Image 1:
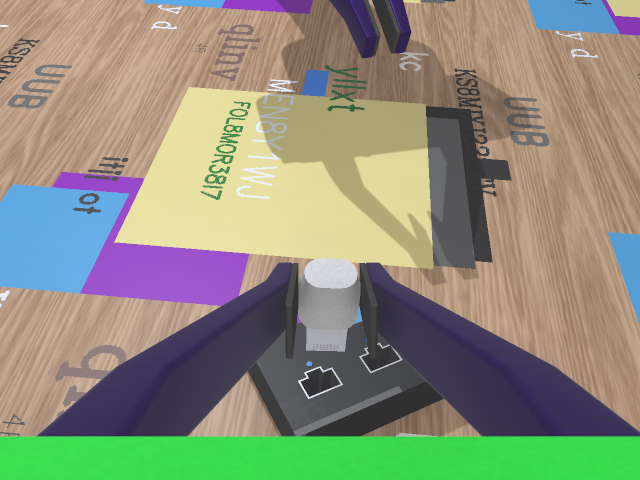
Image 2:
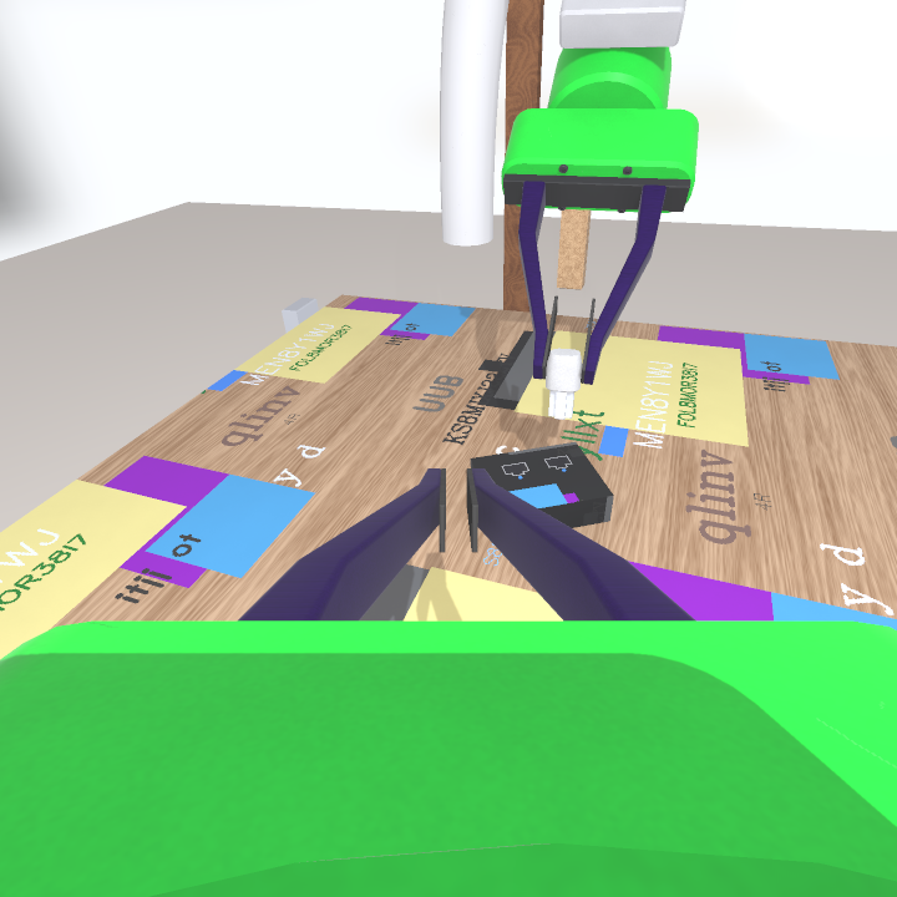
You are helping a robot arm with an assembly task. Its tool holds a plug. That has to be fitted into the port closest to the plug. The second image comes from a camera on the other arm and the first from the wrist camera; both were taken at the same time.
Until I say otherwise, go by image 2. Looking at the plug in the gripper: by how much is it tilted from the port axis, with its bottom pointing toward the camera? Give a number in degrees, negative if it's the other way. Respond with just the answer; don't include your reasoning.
+6
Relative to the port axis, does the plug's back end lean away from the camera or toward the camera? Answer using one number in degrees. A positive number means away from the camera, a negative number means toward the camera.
+6
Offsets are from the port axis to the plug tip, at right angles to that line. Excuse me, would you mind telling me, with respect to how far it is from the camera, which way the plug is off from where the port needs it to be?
Too far from the camera
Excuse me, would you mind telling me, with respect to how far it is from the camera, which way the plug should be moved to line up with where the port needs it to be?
Nearer the camera
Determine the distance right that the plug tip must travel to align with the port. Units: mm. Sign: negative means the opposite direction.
+0.5
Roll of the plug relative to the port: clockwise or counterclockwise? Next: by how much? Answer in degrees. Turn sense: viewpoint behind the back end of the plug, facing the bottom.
Clockwise, 27 degrees
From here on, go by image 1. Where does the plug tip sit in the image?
(325, 342)
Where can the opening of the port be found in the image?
(320, 382)
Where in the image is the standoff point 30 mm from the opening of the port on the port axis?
(323, 324)
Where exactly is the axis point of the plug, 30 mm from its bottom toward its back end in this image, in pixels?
(330, 280)
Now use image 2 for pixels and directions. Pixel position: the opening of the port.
(558, 461)
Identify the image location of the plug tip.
(560, 414)
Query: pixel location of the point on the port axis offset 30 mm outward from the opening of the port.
(561, 412)
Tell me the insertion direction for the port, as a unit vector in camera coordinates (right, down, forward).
[0.04, 0.82, 0.57]
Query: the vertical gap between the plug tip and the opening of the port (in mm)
26.4 mm
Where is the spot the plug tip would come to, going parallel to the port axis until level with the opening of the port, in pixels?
(557, 457)
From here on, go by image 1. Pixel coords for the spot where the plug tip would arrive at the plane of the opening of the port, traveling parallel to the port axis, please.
(322, 392)
